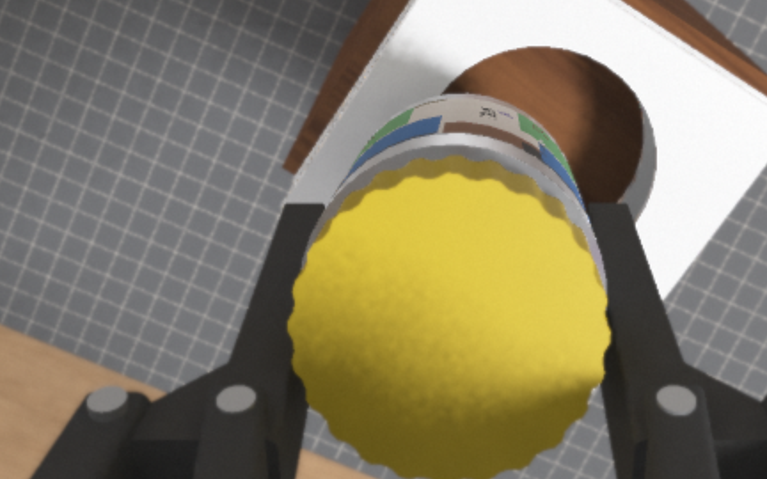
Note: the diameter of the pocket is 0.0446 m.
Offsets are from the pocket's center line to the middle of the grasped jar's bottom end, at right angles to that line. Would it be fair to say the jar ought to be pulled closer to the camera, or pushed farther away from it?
pulled

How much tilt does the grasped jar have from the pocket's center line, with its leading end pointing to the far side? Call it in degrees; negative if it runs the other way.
7

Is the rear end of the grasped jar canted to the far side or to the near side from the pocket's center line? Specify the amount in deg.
Near side, 7°

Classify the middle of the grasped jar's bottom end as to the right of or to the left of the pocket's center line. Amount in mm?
Left, 14 mm

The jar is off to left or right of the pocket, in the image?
Left

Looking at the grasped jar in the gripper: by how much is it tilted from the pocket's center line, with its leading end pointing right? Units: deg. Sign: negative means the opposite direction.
1
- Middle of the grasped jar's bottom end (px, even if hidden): (462, 204)
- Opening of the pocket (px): (537, 162)
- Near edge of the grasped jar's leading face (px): (452, 103)
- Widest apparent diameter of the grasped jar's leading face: 205 px
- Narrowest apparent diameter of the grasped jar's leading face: 199 px
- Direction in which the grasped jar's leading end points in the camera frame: [0.03, -0.12, 0.99]
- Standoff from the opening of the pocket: 7 mm
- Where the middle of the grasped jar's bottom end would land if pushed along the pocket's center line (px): (462, 190)
